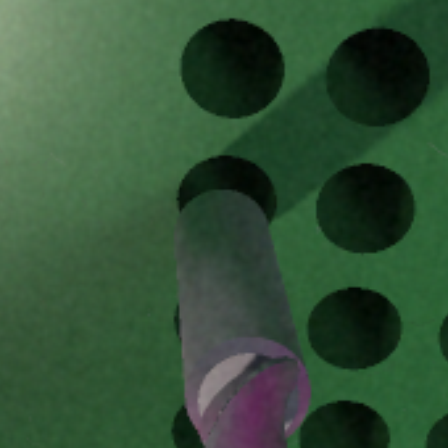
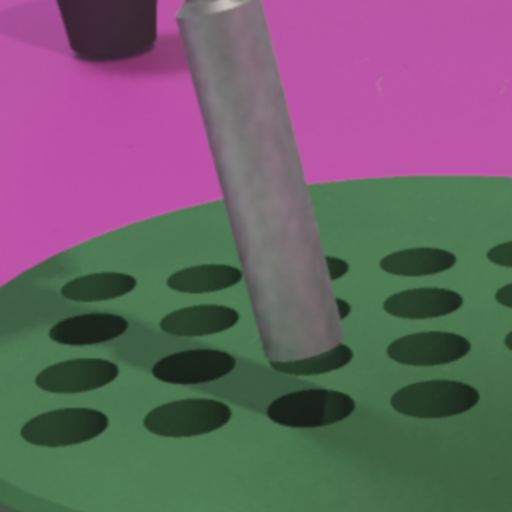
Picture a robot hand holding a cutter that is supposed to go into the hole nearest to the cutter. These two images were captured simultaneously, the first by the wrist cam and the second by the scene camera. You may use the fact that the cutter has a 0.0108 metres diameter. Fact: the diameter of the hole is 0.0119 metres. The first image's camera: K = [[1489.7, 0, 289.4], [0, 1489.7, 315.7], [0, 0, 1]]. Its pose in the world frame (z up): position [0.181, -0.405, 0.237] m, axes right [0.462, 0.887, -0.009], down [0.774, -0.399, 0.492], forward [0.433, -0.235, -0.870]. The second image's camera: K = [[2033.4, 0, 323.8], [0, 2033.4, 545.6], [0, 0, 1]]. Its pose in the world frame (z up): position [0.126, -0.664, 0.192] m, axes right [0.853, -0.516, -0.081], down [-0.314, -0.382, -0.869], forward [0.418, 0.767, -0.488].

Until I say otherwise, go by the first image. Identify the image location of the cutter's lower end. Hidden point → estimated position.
[221, 232]

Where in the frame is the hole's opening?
[226, 201]

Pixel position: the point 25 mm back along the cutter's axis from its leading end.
[233, 309]

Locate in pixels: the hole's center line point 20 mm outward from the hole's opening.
[218, 280]

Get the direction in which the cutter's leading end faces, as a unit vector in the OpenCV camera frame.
[-0.09, -0.36, 0.93]

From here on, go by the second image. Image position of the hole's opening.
[310, 408]

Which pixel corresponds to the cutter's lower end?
[306, 353]

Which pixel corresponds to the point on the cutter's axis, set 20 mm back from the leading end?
[269, 207]

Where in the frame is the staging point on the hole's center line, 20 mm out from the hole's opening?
[297, 267]

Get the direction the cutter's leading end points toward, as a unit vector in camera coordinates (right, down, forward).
[0.23, 0.89, 0.39]

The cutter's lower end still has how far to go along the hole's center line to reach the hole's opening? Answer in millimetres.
8.1 mm

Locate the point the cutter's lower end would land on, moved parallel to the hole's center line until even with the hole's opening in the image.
[311, 408]

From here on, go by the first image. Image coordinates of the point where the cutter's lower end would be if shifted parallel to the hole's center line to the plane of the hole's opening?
[224, 202]

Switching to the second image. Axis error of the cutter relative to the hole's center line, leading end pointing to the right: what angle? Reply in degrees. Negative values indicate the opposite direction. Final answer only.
9

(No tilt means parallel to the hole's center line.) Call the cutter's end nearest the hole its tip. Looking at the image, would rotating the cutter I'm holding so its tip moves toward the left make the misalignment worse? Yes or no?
No

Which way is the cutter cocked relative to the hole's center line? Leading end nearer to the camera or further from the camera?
nearer

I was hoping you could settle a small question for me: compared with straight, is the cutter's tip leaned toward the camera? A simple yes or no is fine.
Yes
